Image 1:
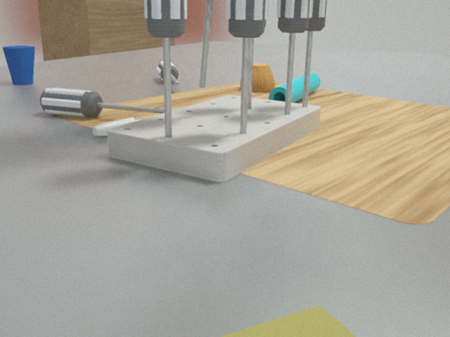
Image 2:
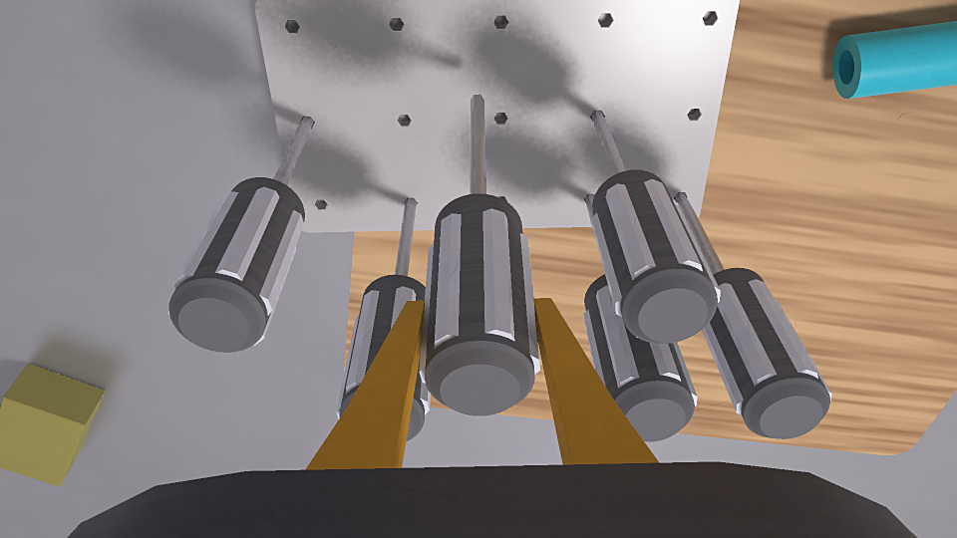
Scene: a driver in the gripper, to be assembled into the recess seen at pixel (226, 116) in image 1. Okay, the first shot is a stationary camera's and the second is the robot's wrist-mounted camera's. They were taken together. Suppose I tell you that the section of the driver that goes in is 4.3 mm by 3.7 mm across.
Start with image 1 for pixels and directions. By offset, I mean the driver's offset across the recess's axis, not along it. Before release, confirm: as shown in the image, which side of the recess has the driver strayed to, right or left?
Left
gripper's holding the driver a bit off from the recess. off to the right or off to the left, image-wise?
to the left
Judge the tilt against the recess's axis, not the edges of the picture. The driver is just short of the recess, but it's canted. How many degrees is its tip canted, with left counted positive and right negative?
+4.8°
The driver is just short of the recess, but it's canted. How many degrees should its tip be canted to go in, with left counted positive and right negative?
-4.8°
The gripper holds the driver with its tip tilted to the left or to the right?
The tip is tilted to the left.
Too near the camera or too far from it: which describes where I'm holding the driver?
Too far from it.
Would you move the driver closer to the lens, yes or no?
Yes
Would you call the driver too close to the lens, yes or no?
No
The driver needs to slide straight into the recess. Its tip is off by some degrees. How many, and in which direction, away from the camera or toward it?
3.6 degrees, away from the camera.
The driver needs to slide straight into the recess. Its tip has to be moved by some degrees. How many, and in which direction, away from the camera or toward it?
3.6 degrees, toward the camera.
